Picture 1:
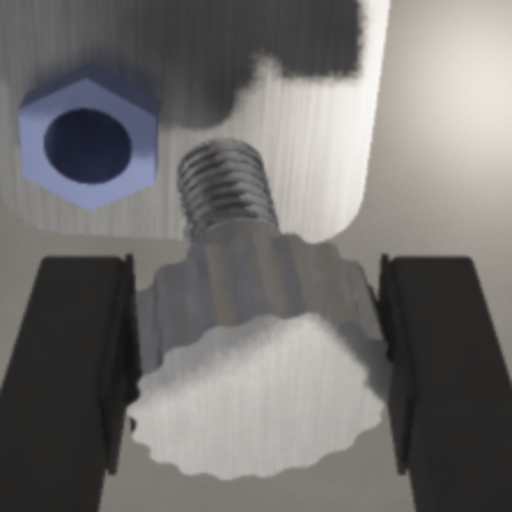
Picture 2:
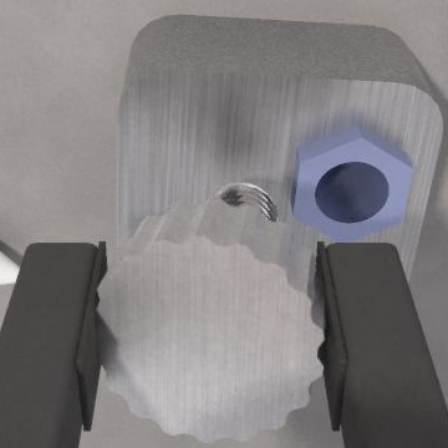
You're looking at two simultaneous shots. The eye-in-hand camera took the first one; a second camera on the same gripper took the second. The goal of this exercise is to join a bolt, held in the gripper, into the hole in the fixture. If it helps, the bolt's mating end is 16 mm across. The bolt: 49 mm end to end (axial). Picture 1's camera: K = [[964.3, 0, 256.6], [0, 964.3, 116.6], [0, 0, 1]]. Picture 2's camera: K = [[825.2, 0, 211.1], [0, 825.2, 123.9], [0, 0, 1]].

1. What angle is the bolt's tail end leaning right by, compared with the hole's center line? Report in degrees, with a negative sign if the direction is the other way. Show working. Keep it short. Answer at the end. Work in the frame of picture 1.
Tip at (219, 169)
30 mm back along its center line: (245, 299)
If it were straight, that would be at (212, 276)
The difference has a component of 38.0 px right
At about 6.53 px/mm, that's 38.0 / 6.53 = 5.8 mm
Its tail end leans asin(5.8 / 30) = 11° that way, so its tip points left
Answer: 11

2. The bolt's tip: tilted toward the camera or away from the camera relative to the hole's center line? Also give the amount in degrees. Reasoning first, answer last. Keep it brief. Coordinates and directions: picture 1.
Tip at (219, 169)
30 mm back along its center line: (245, 299)
If it were straight, that would be at (212, 276)
The difference has a component of 21.2 px away from the camera
At about 5.19 px/mm, that's 21.2 / 5.19 = 4.1 mm
Its tail end leans asin(4.1 / 30) = 8° that way, so its tip points toward the camera
Answer: 8 degrees toward

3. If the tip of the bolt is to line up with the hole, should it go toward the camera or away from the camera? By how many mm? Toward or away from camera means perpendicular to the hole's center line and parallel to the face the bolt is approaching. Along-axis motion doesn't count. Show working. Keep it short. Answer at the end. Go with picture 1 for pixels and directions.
Picture 1: tip at (219, 169), hole at (88, 147)
Picture 2: tip at (242, 214), hole at (351, 193)
Let g be the gap along the axis, d the offset away from picture 1's camera, and s the offset to the right in picture 1
s ≈ 24.1 mm
In picture 1 it looks -2.5 mm out along the axis: 0.54 g + 0.84 d - 0.1 s = -2.5
In picture 2 it looks -1.2 mm out along the axis: 0.58 g - 0.72 d - 0.39 s = -1.2
Solving: g = 7.8 mm, d = -5.1 mm
Answer: 5.1 mm away

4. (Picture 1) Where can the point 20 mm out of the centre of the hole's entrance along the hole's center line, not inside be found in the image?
(69, 209)

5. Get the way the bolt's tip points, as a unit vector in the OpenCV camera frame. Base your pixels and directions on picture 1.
[-0.16, -0.63, 0.76]

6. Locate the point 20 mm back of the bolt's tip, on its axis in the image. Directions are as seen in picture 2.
(229, 258)

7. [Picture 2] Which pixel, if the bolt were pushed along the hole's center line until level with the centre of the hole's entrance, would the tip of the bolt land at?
(241, 193)

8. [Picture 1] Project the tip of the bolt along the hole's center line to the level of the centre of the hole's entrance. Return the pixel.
(221, 146)

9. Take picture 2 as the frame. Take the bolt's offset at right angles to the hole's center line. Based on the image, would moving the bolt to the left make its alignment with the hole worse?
Yes

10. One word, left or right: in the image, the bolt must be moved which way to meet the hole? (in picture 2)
right
